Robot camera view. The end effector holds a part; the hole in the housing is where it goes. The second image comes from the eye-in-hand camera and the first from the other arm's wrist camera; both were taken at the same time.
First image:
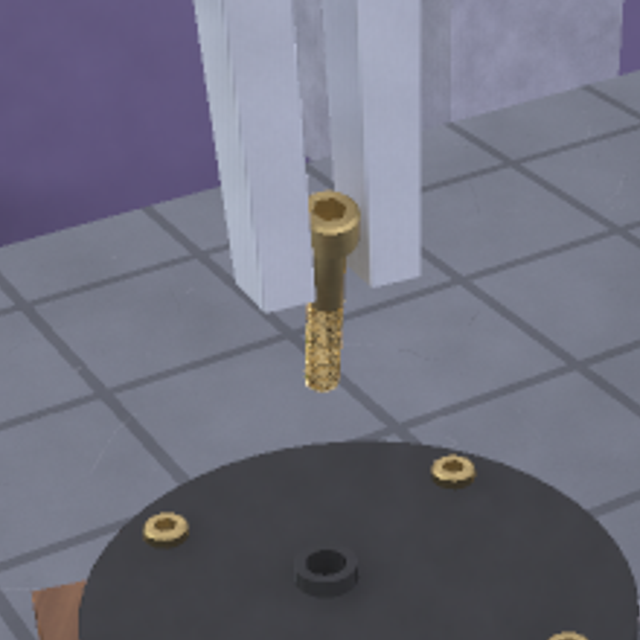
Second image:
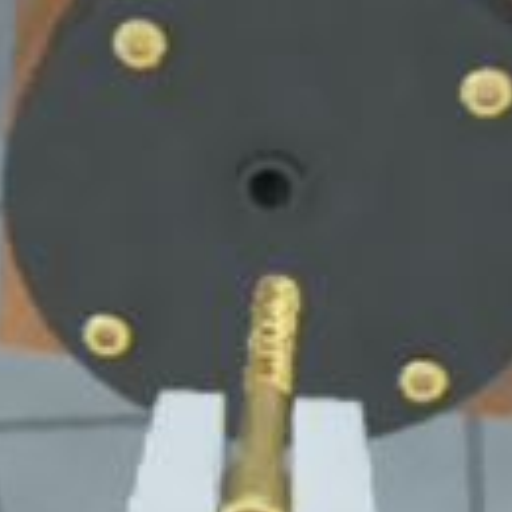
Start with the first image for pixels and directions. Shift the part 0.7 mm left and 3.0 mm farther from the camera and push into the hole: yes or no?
No. That move goes the wrong way. Tilt the part's tail end 3 degrees left and 17 degrees farther from the camera, pivoting on its tip. Shift the part 0.7 mm left and 3.0 mm closer to the camera. Then push it straight in.
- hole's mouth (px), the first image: x=325, y=562
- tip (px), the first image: x=321, y=379
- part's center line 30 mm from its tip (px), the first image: x=329, y=219
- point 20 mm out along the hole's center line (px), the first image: x=320, y=449
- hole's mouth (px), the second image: x=269, y=189
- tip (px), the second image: x=277, y=288
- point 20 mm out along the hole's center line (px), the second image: x=265, y=264
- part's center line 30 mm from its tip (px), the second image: x=253, y=507
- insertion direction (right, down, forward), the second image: [0.07, -0.41, 0.91]
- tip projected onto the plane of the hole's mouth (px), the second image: x=282, y=173
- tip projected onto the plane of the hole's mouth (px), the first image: x=329, y=550
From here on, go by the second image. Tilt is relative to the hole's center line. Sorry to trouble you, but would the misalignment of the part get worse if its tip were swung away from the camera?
No
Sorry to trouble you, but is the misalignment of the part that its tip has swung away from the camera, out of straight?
No
